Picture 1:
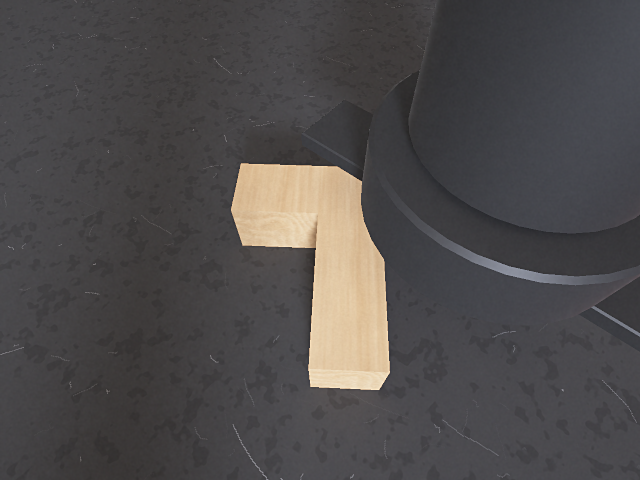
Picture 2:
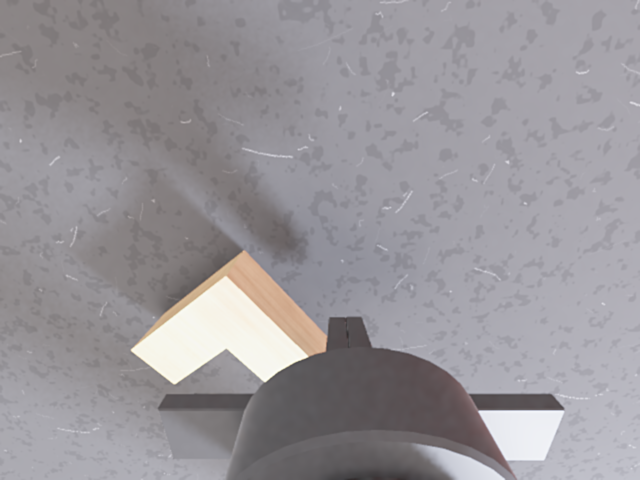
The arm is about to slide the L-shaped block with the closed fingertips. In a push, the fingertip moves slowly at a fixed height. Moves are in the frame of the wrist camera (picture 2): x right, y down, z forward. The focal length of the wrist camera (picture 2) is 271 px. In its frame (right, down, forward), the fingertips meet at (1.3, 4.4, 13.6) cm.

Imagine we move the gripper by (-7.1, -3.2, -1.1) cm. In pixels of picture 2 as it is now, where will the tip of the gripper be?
(192, 267)

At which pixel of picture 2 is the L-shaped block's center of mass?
(253, 335)

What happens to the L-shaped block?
It slides, and turns counterclockwise by about 15° (seen from above).
